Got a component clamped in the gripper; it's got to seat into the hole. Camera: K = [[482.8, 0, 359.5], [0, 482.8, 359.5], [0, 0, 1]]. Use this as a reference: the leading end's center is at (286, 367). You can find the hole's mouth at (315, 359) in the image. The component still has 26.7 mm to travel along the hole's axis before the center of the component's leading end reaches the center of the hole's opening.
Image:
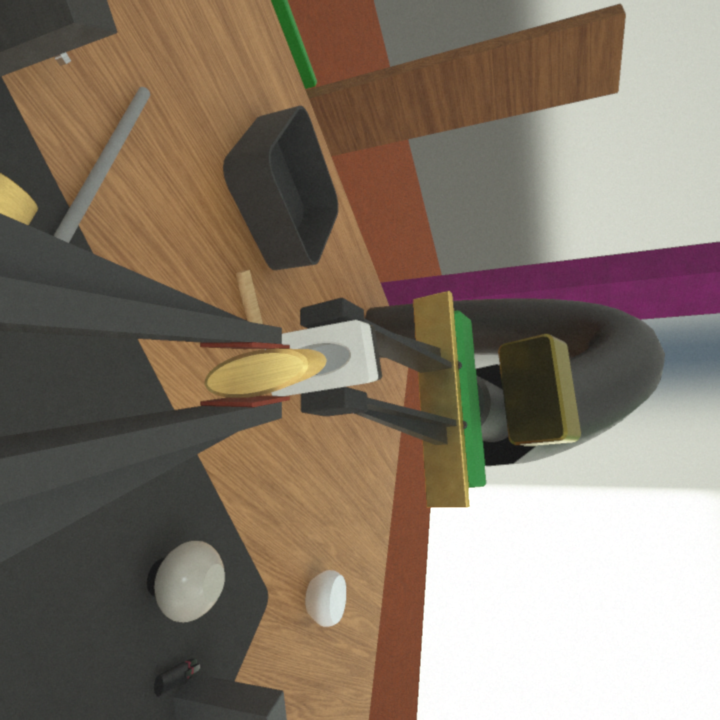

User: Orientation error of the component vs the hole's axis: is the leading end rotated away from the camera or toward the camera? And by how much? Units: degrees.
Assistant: away, 10°
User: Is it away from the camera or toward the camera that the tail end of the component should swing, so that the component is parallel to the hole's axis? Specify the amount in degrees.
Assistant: away, 10°
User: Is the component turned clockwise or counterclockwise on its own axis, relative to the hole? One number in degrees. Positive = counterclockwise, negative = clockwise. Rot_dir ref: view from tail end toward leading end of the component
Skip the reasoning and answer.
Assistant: +3
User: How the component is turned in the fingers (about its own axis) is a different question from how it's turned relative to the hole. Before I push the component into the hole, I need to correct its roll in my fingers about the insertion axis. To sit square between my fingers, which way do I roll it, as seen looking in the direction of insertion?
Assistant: Clockwise
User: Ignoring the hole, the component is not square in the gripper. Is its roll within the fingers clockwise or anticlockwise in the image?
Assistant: Anticlockwise
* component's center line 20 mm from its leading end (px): (270, 370)
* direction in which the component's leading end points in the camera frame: [0.05, -0.02, 1.00]
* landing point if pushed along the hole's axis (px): (315, 366)
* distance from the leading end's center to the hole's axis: 2.4 mm
